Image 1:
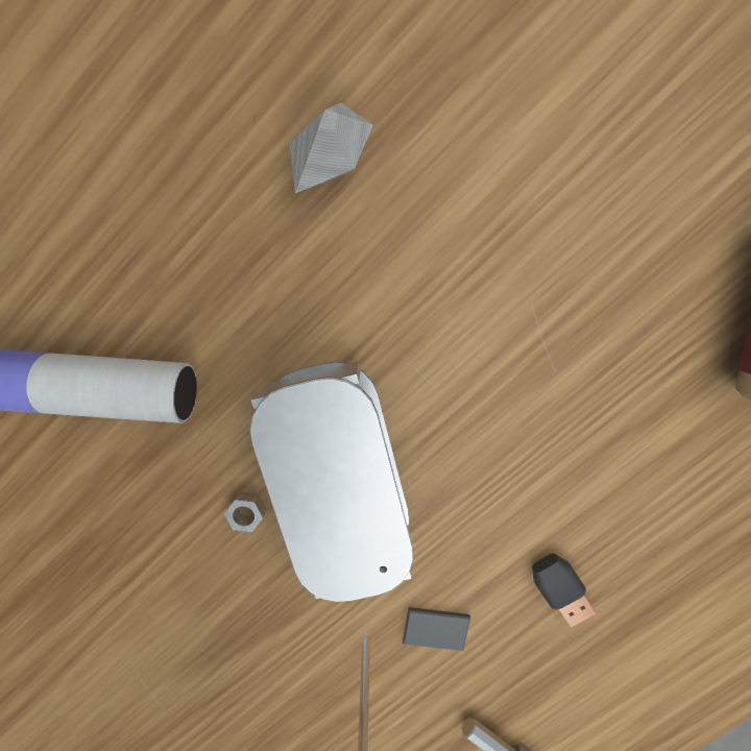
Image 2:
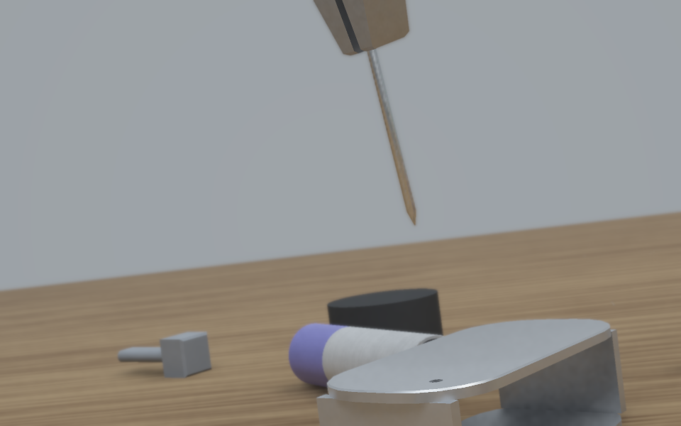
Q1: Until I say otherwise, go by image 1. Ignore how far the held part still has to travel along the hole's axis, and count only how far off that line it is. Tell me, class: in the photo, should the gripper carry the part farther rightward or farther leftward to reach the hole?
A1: It should carry it farther rightward.
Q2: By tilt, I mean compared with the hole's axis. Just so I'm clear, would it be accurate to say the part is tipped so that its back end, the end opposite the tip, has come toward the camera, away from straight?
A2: No
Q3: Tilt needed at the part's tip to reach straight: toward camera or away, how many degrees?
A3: Away, 8°
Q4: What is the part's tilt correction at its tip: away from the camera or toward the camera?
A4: The tip needs 8° away from the camera.
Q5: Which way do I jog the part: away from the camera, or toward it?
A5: away
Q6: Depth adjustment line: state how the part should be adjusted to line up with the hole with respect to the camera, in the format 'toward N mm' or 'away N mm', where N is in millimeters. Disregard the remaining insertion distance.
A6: away 4 mm
